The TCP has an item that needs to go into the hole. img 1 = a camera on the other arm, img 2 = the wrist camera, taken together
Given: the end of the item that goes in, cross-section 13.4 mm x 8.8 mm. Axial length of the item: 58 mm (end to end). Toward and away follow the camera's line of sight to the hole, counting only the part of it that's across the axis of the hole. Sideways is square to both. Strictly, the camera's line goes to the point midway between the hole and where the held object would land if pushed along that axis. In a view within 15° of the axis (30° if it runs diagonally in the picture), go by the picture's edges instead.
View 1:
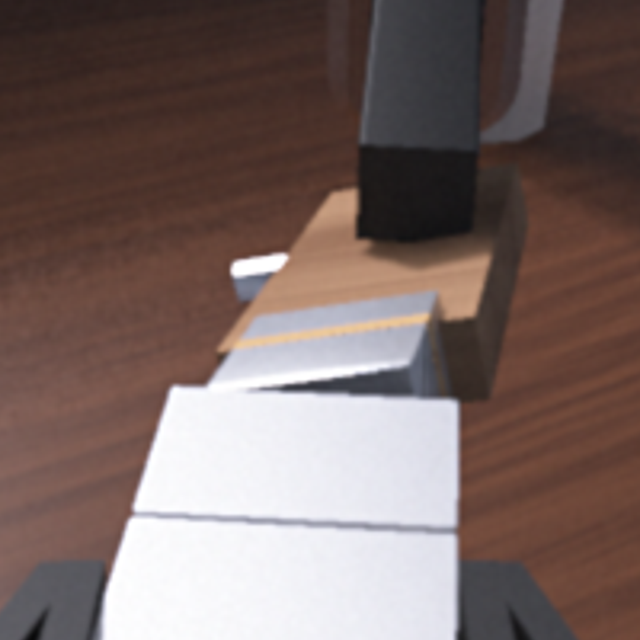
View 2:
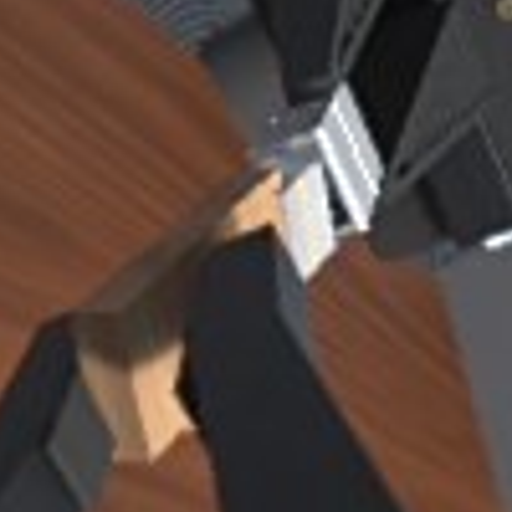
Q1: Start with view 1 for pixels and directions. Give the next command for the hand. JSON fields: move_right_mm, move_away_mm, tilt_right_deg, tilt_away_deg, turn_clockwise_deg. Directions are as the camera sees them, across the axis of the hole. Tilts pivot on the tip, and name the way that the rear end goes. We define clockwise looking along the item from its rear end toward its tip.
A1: {"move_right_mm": -0.1, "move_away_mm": 0.0, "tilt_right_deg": -7, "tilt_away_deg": -10, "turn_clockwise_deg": -14}
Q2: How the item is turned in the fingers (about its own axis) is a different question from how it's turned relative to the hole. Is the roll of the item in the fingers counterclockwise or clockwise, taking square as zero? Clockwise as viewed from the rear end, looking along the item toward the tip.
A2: clockwise
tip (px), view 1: (321, 439)
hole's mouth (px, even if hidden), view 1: (315, 475)
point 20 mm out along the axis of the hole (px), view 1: (339, 313)
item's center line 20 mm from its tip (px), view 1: (370, 335)
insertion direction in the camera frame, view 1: [-0.09, 0.44, -0.89]
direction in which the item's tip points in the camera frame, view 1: [-0.19, 0.26, -0.95]
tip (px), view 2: (300, 203)
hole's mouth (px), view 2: (305, 192)
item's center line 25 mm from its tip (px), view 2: (230, 271)
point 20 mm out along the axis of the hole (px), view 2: (281, 250)
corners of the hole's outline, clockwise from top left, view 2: (257, 161), (314, 140), (352, 223), (296, 242)
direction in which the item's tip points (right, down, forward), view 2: [0.36, -0.42, 0.83]
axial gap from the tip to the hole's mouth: 3.9 mm
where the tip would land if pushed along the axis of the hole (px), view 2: (305, 192)
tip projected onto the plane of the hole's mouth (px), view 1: (316, 476)
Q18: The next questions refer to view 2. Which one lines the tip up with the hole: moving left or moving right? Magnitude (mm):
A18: 0.1 mm right
